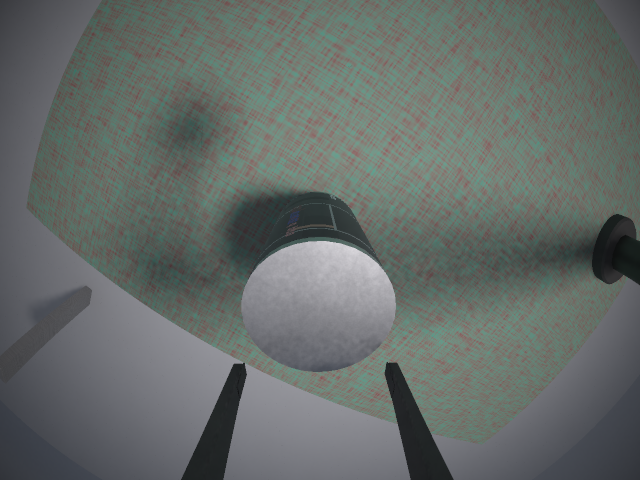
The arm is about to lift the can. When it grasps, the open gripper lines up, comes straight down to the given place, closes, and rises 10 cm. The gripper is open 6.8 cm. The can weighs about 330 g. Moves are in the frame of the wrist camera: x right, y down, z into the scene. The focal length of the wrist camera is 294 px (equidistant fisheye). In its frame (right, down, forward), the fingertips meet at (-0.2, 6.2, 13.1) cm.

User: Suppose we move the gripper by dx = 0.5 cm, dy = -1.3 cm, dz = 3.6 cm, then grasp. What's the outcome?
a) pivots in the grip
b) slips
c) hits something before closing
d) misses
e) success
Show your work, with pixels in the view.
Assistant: Open fingertips: (266, 323) and (381, 322)
Their height above the table: 8.3 cm
Way in: clear.
The fingers overlap it by 3.9 cm from their tips.
They meet a corner or a slope.
That's too steep for friction to hold.
Answer: b

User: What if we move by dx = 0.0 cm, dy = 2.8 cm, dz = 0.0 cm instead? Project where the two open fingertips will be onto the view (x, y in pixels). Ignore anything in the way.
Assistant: (250, 415) and (381, 414)

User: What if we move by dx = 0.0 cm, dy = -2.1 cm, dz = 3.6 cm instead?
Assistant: (258, 310) and (374, 309)
